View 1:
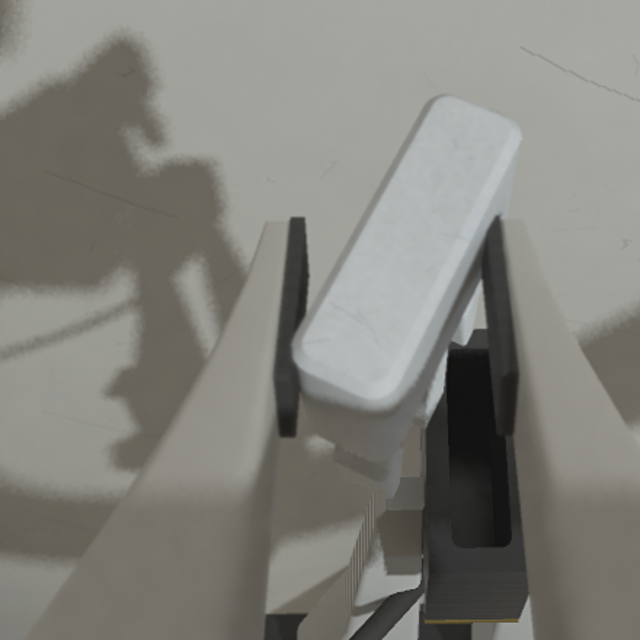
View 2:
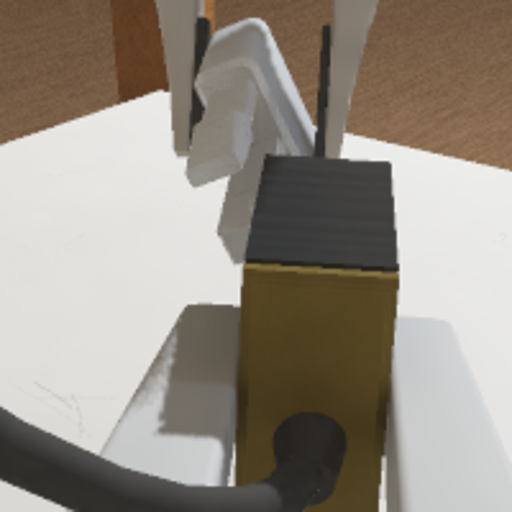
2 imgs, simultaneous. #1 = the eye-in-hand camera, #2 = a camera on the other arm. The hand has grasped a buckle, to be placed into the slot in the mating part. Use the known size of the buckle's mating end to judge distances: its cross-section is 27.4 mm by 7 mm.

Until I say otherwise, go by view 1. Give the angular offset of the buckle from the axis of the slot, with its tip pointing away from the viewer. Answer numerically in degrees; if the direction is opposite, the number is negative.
4
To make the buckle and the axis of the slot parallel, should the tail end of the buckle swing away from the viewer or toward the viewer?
away
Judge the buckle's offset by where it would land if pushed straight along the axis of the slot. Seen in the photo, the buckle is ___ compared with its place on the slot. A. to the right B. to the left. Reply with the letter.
B
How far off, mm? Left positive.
9.4 mm
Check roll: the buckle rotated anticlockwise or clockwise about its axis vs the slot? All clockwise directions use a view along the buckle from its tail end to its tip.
clockwise
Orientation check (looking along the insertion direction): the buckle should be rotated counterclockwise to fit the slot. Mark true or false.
True
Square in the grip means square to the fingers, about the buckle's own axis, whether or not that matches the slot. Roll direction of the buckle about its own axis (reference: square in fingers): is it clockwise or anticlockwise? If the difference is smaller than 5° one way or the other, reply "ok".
clockwise
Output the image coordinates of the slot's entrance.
(477, 443)
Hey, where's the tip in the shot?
(409, 400)
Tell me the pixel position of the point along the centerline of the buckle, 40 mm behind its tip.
(411, 258)
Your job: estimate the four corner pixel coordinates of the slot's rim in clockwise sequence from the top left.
(445, 348), (500, 348), (512, 547), (451, 548)
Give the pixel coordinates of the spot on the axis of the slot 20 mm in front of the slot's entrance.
(486, 383)
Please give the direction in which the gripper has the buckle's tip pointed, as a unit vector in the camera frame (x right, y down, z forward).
[-0.01, 0.49, 0.87]
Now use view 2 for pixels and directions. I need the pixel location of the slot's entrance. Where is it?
(319, 295)
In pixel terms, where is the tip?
(249, 242)
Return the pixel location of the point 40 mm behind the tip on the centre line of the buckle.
(271, 121)
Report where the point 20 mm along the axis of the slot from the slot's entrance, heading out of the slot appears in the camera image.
(323, 225)
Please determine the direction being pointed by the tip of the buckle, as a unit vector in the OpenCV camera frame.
[-0.02, 0.43, -0.90]
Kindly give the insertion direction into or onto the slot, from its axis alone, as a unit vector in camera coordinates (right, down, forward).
[-0.02, 0.37, -0.93]
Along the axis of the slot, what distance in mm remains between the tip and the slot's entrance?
14.2 mm
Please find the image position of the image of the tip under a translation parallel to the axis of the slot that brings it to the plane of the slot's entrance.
(239, 293)
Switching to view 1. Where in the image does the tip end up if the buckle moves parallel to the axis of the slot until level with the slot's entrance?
(408, 440)
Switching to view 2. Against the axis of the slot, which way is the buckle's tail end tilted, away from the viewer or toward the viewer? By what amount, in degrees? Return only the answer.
toward, 4°
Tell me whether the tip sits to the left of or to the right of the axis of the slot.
left
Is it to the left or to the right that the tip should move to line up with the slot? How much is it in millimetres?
right, 9.3 mm
